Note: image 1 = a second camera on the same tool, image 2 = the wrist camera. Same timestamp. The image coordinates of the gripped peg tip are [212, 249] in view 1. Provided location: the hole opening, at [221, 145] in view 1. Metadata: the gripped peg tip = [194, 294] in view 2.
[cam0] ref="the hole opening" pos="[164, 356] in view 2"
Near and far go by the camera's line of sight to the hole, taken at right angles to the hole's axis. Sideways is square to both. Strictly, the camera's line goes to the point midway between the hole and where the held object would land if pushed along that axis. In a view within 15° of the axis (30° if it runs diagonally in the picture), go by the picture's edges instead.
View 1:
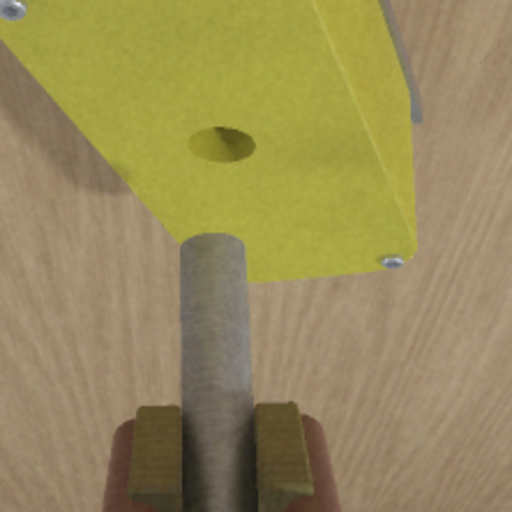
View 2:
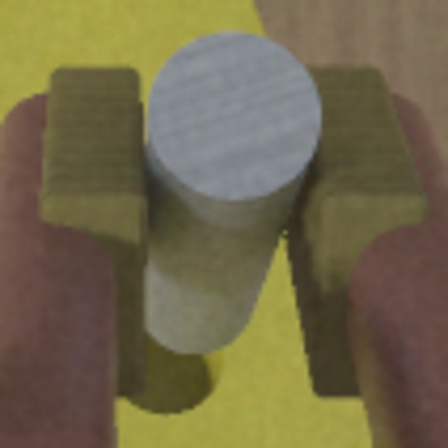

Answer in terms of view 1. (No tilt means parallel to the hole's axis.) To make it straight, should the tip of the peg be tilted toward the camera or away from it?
The tip should be tilted 4.2° toward the camera.
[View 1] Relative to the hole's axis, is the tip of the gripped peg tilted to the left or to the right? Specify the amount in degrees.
Left, 4.1°
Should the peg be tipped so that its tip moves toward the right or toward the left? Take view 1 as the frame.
Its tip should move toward the right.
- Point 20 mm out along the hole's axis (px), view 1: [215, 262]
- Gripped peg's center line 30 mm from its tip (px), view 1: [218, 444]
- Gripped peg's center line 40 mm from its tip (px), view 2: [224, 158]
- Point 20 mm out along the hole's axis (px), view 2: [190, 294]
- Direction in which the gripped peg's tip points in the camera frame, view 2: [0.00, 0.25, 0.97]
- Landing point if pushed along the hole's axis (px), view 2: [171, 348]
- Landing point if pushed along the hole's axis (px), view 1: [217, 147]
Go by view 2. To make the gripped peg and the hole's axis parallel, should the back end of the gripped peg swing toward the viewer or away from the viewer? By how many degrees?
Away, 5.4°
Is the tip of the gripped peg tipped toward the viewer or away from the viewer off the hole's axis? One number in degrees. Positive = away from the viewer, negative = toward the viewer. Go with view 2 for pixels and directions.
5.4
